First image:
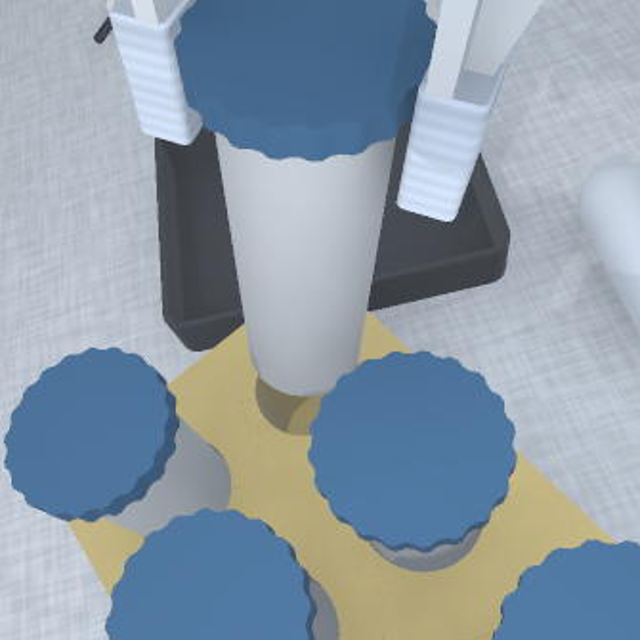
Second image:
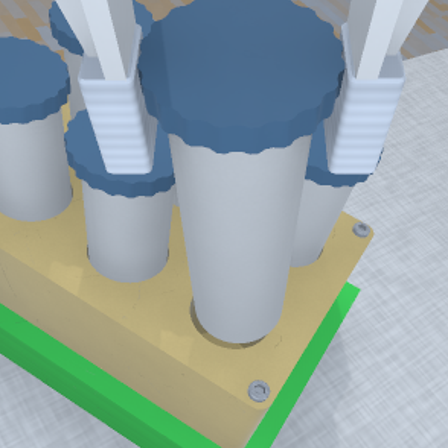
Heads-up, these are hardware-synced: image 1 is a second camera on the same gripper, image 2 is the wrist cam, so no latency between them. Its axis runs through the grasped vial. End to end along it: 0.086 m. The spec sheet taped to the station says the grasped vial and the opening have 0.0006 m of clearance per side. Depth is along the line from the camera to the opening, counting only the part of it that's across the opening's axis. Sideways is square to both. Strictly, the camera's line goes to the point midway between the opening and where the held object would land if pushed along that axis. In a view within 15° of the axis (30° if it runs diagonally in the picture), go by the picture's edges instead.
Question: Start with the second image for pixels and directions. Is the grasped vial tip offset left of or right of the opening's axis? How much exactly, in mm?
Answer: right, 1.5 mm
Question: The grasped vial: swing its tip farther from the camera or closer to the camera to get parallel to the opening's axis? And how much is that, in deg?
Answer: closer, 8°
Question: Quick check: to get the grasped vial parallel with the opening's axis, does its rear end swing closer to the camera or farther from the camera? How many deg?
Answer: farther, 8°
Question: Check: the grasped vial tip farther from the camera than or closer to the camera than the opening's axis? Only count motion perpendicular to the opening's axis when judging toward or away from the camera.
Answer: closer
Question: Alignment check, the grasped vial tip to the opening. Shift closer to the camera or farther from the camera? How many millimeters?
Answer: farther, 4.8 mm
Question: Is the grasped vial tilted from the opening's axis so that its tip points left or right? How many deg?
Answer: right, 9°
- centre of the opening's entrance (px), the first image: (307, 384)
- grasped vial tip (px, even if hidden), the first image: (304, 348)
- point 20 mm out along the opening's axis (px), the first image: (290, 350)
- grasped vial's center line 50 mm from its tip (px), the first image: (305, 216)
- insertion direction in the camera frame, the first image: [0.22, 0.43, 0.88]
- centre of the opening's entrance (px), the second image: (231, 312)
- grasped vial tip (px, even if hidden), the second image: (238, 305)
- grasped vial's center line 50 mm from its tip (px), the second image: (239, 199)
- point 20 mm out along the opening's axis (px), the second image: (243, 277)
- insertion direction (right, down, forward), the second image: [-0.17, 0.52, 0.84]
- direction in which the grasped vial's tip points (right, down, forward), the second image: [0.02, 0.45, 0.89]
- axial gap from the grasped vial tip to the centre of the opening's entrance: 11.9 mm
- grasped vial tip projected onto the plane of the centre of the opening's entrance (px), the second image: (232, 324)
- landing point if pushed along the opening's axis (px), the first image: (313, 368)
